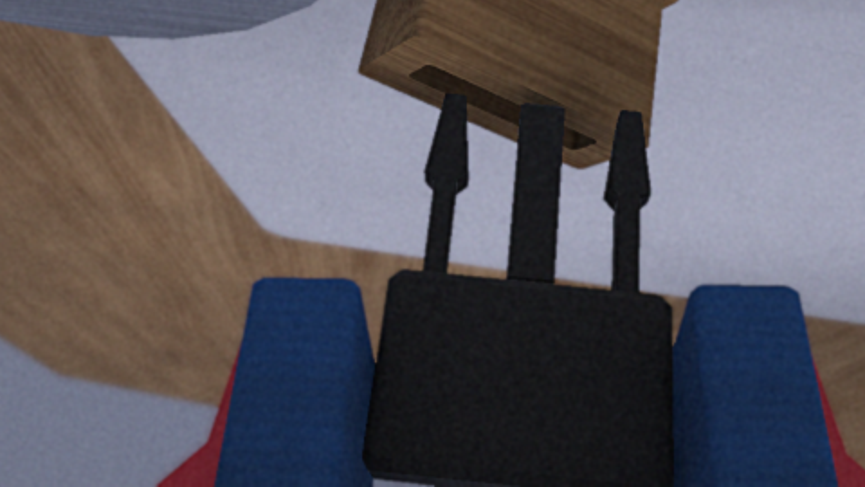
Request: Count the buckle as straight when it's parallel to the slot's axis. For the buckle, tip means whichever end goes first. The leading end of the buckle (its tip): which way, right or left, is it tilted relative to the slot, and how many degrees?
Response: Left, 4°
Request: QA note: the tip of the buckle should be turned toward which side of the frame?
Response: Right
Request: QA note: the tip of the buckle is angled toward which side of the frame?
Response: Left
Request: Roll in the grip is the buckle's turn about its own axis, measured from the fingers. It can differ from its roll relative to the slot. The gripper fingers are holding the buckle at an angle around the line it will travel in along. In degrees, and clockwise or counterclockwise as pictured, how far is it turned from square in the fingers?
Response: 2 degrees, clockwise
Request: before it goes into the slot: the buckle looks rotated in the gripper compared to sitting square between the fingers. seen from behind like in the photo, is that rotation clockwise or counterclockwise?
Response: clockwise
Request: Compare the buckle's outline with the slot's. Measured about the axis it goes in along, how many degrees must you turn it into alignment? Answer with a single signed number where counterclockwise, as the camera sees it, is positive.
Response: -33 degrees
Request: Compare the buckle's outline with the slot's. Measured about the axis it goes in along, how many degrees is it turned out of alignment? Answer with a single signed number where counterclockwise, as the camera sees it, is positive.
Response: +33 degrees
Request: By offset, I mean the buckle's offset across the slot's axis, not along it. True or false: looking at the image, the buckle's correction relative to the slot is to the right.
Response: False
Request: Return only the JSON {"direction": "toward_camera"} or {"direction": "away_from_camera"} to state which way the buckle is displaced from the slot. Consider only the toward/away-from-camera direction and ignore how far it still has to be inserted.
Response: {"direction": "toward_camera"}
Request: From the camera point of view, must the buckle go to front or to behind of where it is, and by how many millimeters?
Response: To behind, 5.0 mm
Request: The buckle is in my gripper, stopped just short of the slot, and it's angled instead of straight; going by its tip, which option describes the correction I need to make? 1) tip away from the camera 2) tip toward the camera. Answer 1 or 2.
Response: 2
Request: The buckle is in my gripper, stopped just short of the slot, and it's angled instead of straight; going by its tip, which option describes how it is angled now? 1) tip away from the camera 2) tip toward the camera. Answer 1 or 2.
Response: 1
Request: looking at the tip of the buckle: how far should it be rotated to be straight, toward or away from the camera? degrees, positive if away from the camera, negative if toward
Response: -3°
